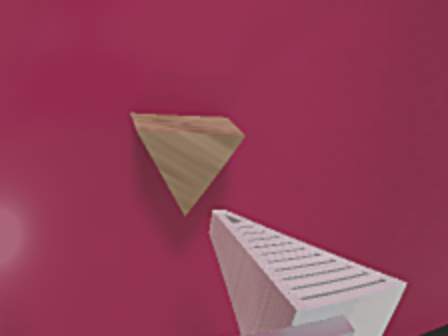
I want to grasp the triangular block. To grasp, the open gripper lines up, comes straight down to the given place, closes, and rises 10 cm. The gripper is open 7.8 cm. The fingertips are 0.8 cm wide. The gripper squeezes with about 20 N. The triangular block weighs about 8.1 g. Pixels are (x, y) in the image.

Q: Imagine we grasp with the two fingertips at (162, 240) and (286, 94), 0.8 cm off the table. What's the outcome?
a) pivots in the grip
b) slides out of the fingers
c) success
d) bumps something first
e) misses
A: e
